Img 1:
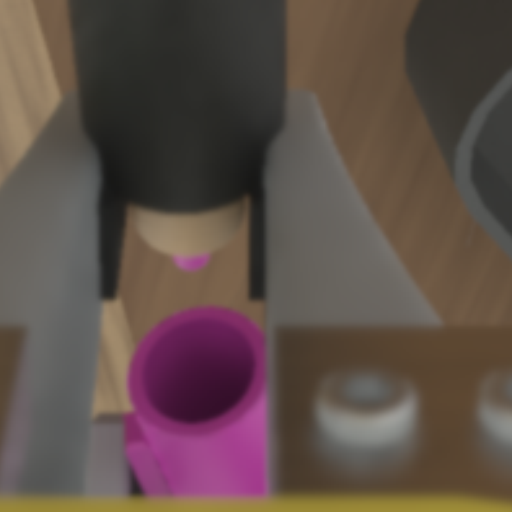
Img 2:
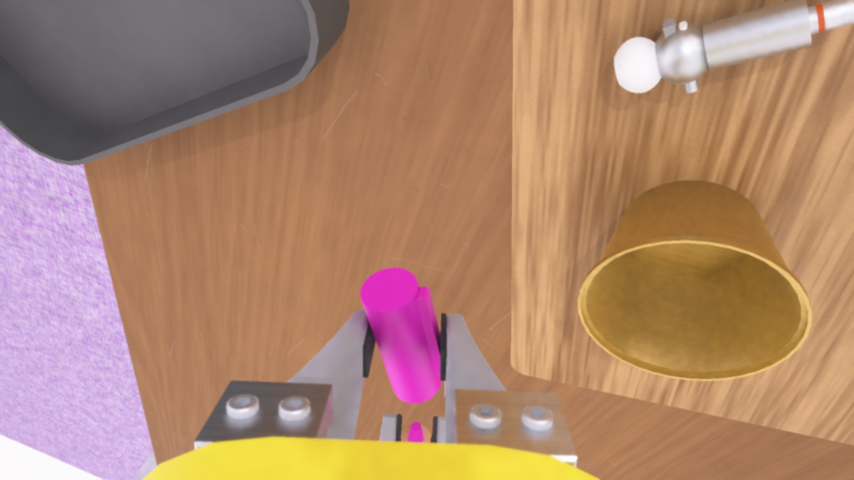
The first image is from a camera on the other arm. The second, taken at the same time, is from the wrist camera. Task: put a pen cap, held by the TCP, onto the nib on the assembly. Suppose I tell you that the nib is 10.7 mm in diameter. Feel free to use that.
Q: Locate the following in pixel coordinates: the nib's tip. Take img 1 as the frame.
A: (191, 254)
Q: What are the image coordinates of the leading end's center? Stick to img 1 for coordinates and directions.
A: (198, 369)
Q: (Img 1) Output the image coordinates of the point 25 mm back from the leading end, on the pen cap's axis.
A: (248, 492)
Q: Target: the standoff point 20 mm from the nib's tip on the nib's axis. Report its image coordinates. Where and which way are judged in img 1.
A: (197, 373)
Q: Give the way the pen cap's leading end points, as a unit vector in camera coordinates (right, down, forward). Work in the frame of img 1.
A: [-0.19, -0.72, -0.67]
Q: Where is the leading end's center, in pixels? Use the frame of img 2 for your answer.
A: (417, 382)
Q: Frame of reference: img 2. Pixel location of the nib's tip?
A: (416, 426)
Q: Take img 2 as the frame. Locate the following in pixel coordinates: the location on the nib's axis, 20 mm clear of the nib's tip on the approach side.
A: (416, 390)
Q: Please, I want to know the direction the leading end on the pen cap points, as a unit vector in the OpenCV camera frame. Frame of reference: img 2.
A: [0.16, 0.73, 0.67]
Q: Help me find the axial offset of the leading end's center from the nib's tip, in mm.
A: 21.9 mm
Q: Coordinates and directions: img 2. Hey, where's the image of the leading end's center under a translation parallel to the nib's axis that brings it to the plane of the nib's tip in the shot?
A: (416, 421)
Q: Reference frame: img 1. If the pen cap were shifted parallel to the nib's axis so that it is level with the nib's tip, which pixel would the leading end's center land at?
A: (191, 239)
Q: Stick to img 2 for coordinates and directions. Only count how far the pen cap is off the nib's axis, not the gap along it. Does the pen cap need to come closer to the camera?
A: Yes.
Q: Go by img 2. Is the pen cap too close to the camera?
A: No.
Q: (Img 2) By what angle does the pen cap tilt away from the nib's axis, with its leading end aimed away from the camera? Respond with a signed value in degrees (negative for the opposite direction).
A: -0.2
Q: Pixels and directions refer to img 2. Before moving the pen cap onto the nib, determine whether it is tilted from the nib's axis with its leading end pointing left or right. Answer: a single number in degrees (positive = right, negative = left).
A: 10.5
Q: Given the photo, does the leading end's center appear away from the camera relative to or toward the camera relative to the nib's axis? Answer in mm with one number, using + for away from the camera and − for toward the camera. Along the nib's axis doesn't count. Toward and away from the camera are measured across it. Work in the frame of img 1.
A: 1.5
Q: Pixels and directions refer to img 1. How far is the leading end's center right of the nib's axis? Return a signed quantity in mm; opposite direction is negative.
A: 0.1
